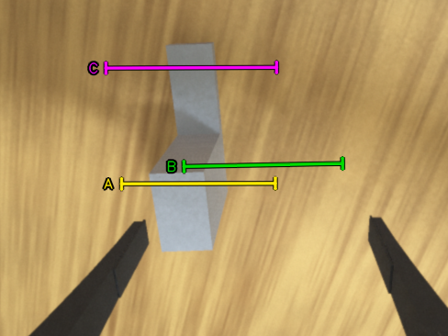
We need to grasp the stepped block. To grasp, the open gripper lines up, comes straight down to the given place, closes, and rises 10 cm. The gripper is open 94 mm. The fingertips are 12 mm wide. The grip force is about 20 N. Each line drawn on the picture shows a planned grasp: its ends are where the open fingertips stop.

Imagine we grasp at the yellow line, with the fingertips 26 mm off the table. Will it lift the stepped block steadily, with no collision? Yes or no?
Yes
